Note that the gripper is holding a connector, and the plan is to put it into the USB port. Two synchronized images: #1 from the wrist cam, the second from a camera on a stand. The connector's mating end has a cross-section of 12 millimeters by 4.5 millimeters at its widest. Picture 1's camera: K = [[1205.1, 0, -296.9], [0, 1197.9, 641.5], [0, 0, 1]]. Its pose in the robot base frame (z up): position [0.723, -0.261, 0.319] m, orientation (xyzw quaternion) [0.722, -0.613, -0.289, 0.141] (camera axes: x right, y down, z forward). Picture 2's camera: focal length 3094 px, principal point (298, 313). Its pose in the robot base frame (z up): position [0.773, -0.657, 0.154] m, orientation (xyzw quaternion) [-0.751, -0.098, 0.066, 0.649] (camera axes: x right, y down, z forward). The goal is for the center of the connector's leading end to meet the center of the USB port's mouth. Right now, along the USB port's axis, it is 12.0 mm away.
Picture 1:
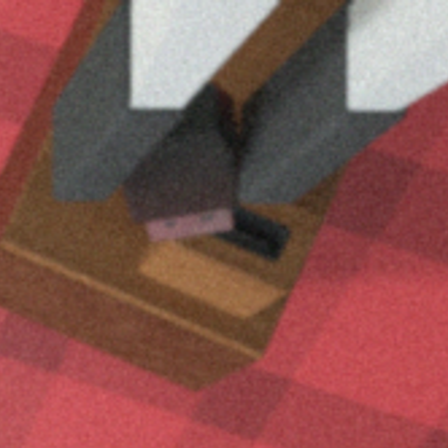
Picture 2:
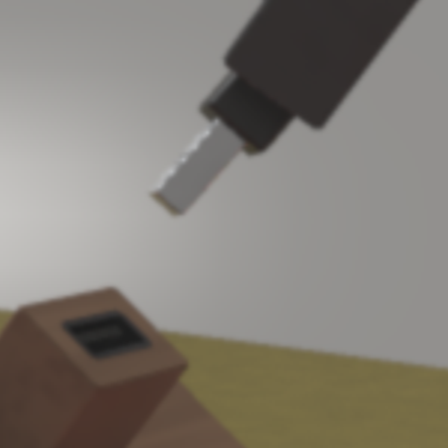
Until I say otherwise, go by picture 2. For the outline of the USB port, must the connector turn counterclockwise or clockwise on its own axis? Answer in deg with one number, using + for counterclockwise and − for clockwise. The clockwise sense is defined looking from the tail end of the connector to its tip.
-23
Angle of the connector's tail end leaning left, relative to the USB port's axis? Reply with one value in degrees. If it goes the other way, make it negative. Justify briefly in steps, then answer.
Tip at (164, 205)
10 mm back along its center line: (218, 144)
If it were straight, that would be at (209, 144)
The difference has a component of 7.2 px right
At about 8.18 px/mm, that's 7.2 / 8.18 = 0.9 mm
Its tail end leans asin(0.9 / 10) = 5° that way, so its tip points left
Answer: -5
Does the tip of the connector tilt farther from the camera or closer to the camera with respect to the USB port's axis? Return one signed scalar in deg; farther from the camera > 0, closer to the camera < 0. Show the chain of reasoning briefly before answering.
If it were straight, the connector would be seen about 67° from end-on
It's seen about 93° from end-on
Its tail end leans 93 - 67 = 26° farther from the camera, so its tip points closer to the camera
Answer: -26
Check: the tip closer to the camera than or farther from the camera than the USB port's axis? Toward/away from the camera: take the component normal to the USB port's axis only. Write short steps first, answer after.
Picture 2: tip at (164, 205), USB port at (106, 334)
Picture 1: tip at (191, 222), USB port at (247, 230)
Let g be the gap along the axis, d the offset away from picture 2's camera, and s the offset to the right in picture 2
s ≈ -3.7 mm
In picture 2 it looks 17.0 mm out along the axis: 0.9 g + 0.44 d = 17.0
In picture 1 it looks -5.5 mm out along the axis: 0.49 g - 0.66 d + 0.56 s = -5.5
Solving: g = 12.0 mm, d = 14.1 mm
Answer: farther
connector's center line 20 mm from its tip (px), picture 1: (180, 164)
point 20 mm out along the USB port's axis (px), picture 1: (306, 185)
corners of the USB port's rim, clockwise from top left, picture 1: (219, 202), (285, 231), (274, 257), (208, 228)
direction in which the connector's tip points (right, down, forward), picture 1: [0.44, 0.11, 0.89]
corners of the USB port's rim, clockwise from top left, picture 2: (66, 327), (120, 315), (146, 341), (93, 354)
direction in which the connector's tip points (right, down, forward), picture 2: [-0.66, 0.75, -0.06]
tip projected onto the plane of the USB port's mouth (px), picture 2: (111, 276)
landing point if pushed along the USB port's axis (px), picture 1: (162, 247)
